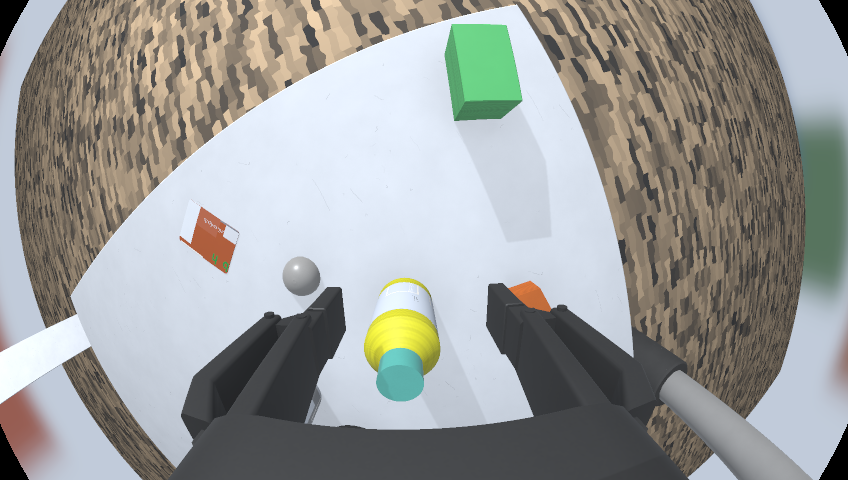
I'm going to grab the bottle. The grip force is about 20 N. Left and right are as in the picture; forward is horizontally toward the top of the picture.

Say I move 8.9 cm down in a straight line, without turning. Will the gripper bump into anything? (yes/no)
no
